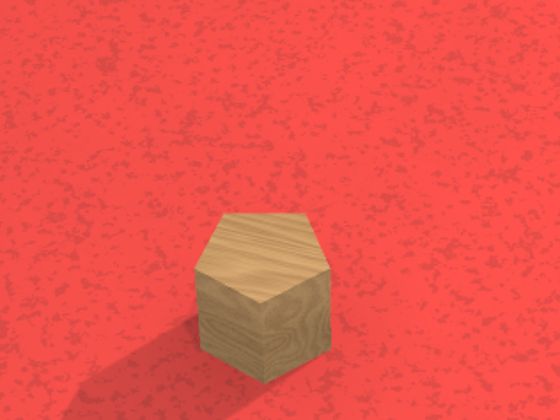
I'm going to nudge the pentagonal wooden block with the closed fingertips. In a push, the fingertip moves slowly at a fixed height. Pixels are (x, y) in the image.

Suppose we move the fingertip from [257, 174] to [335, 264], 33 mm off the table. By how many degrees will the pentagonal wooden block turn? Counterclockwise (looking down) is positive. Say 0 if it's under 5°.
-50
